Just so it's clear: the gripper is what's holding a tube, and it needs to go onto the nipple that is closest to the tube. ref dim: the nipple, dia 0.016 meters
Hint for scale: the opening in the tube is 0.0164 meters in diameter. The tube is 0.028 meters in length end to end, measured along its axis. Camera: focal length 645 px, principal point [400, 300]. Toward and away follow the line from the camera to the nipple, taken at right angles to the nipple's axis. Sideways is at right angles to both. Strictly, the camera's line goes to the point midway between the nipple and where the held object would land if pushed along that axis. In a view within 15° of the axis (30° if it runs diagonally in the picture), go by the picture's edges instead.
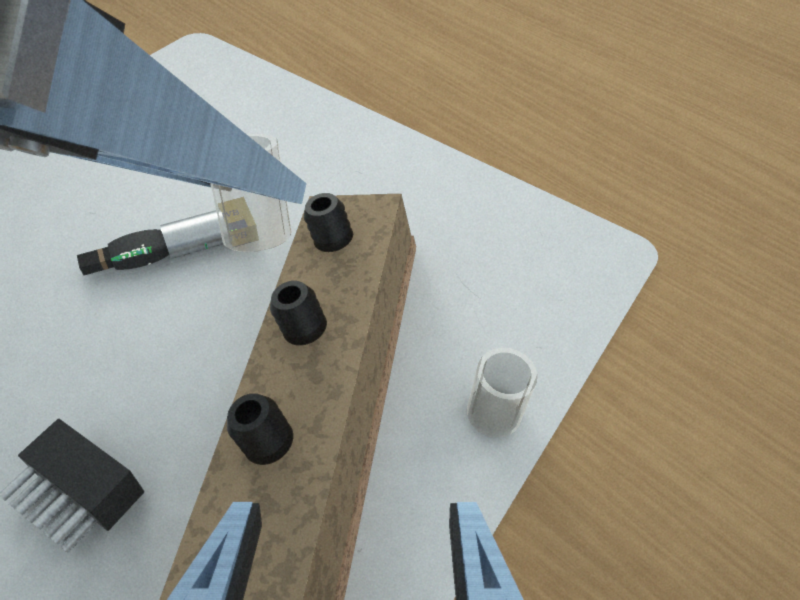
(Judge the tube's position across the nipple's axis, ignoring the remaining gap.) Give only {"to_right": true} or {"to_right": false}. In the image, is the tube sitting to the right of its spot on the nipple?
{"to_right": false}
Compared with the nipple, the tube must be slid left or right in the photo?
Right
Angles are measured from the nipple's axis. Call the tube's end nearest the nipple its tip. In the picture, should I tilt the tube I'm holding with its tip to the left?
No
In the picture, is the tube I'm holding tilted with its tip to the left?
Yes
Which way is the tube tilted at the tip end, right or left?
Left
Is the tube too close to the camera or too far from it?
Too far
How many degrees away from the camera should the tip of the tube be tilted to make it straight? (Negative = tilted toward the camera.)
13°
